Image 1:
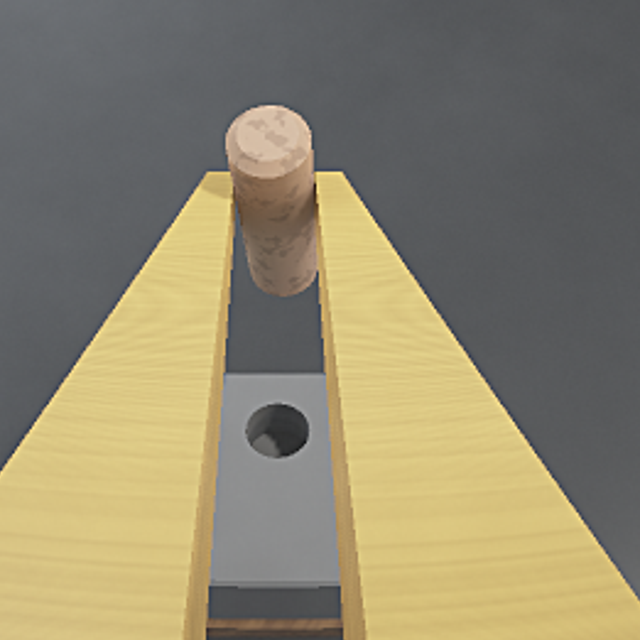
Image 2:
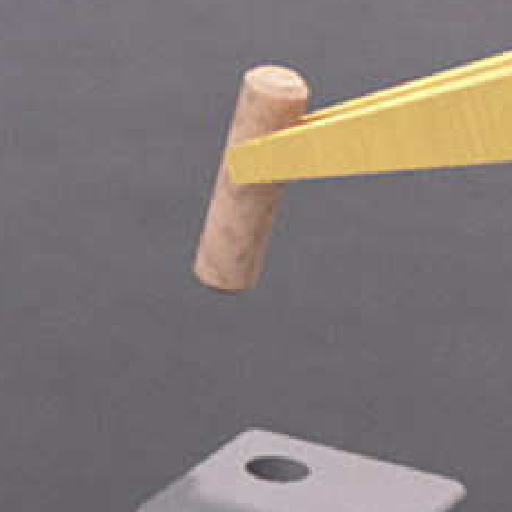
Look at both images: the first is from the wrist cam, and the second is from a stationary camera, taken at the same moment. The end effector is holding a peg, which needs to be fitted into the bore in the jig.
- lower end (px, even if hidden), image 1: x=284, y=269
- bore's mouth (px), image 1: x=277, y=430
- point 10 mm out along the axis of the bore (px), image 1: x=277, y=410
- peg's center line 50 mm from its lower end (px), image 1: x=268, y=142
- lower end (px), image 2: x=223, y=282
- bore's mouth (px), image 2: x=277, y=469
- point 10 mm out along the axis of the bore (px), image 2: x=280, y=428
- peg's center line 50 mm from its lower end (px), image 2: x=276, y=86
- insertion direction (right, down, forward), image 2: [-0.02, 0.96, 0.27]
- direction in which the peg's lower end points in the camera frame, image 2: [-0.18, 0.89, 0.42]
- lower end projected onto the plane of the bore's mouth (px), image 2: x=212, y=448
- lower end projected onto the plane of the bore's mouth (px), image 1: x=285, y=369

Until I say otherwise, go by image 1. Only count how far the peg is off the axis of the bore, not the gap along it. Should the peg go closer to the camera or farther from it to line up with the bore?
Closer

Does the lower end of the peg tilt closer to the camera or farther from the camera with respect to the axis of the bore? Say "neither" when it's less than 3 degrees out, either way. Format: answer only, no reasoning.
farther

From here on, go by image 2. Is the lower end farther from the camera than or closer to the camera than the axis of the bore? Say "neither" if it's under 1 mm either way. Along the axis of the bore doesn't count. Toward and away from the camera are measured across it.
farther
